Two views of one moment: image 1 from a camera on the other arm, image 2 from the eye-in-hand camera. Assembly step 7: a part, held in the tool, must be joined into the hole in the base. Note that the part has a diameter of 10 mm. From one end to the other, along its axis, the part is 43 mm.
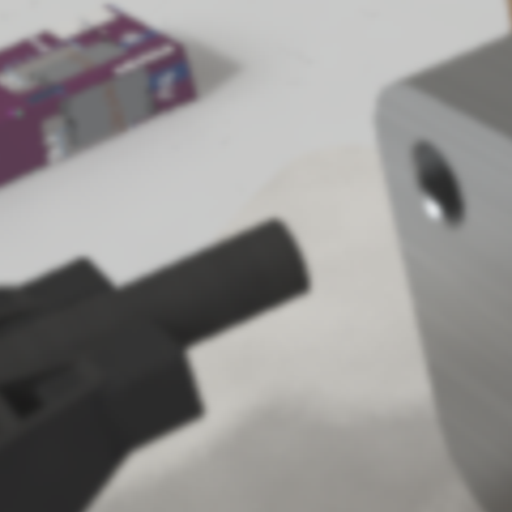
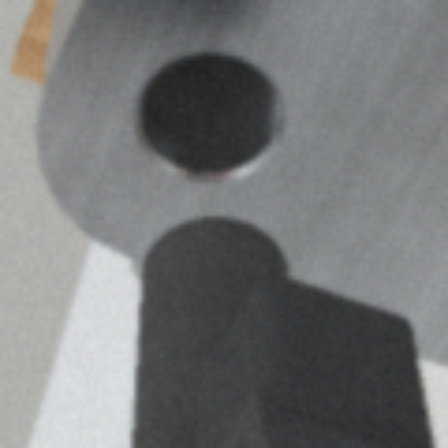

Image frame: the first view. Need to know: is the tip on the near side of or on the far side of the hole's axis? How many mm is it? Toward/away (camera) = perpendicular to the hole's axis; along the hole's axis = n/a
0 mm
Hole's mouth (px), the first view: [437, 184]
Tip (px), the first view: [290, 255]
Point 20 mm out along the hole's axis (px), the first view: [295, 250]
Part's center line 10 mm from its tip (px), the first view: [215, 289]
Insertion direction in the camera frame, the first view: [0.80, -0.39, 0.45]
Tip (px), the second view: [215, 278]
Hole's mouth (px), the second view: [209, 117]
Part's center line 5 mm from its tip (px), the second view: [215, 326]
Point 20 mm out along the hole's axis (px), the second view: [211, 272]
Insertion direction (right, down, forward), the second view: [0.00, -0.40, 0.92]
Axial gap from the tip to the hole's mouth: 21 mm
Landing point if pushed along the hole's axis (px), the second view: [212, 116]
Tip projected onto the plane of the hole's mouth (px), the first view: [439, 186]
